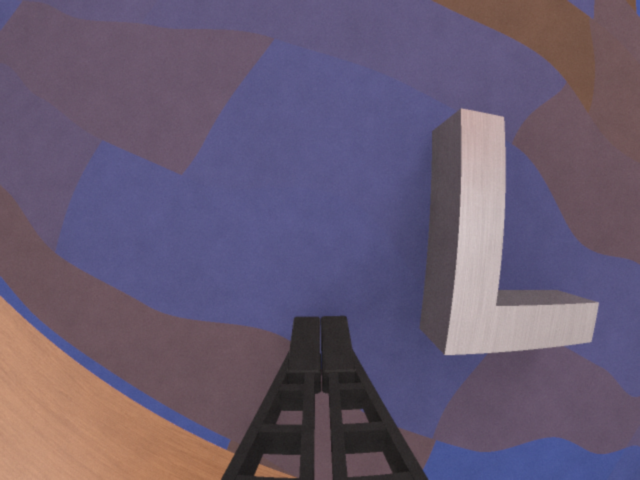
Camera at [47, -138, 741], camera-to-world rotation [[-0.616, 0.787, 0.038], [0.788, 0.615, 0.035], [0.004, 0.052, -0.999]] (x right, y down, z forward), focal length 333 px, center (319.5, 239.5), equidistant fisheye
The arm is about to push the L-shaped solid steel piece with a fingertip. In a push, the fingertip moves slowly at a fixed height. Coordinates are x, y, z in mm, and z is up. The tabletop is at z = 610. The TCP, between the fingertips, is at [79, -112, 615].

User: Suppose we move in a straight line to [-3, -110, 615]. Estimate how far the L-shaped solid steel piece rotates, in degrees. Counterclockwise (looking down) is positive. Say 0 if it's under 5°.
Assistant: -20

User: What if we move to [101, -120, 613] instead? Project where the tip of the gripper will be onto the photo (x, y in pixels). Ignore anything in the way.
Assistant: [272, 352]

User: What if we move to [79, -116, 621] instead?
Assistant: [312, 324]

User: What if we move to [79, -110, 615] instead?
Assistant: [325, 329]
